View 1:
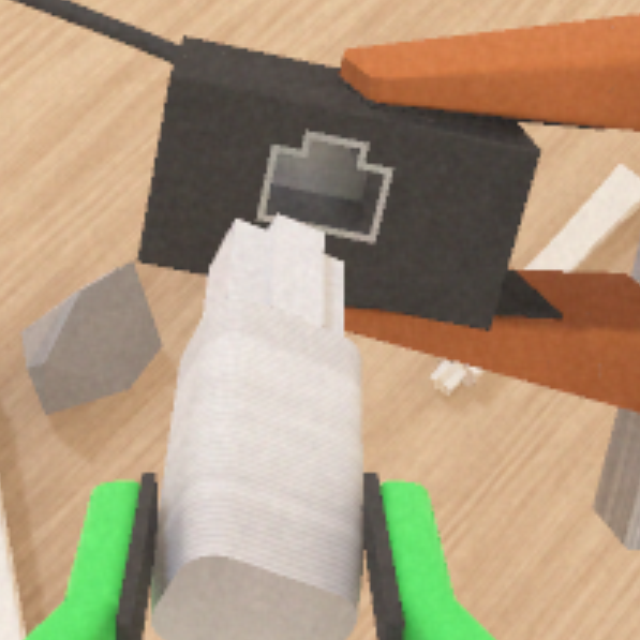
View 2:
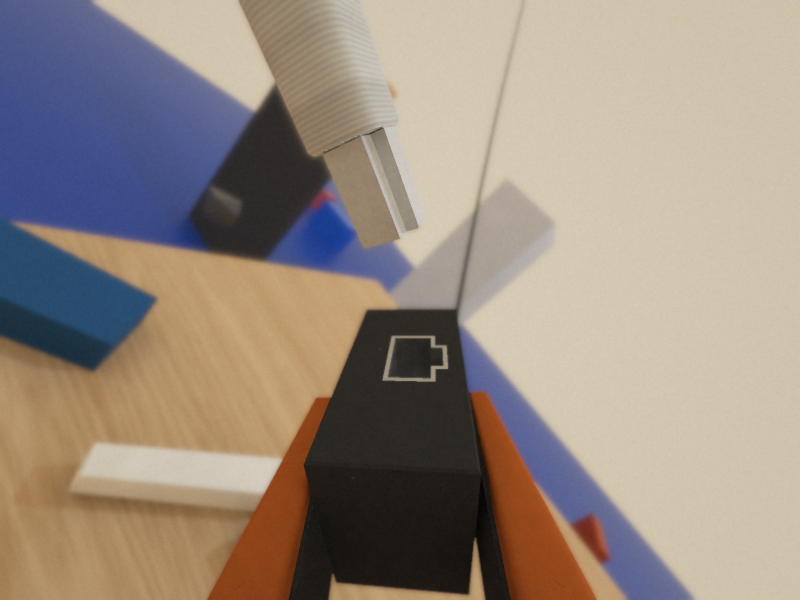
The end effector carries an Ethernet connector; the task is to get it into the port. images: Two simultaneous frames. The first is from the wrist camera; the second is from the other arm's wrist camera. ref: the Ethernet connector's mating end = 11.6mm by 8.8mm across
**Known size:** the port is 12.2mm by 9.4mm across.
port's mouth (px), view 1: x=324, y=194
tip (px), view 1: x=276, y=264
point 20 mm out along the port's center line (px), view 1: x=333, y=244
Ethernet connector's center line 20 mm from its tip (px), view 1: x=268, y=396
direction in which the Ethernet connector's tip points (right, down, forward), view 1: [0.05, -0.65, 0.76]
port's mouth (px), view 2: x=411, y=356
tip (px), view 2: x=393, y=232
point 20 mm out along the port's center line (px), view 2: x=406, y=251
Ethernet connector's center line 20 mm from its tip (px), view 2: x=343, y=104
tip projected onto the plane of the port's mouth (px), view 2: x=399, y=340
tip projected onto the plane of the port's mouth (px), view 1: x=274, y=207

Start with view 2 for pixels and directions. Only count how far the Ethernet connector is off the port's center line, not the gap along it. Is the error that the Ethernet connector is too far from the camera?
Yes

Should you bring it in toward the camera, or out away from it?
In toward the camera

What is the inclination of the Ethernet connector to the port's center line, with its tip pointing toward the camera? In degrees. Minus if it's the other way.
1.0

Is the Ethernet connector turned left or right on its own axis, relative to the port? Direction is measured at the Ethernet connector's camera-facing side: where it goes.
left

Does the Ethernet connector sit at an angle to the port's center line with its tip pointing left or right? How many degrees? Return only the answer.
18.0° right

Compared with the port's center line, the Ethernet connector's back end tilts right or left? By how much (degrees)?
18.0° left

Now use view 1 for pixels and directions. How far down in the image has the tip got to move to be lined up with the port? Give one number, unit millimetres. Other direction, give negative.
-1.5

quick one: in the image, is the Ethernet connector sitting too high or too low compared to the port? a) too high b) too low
b
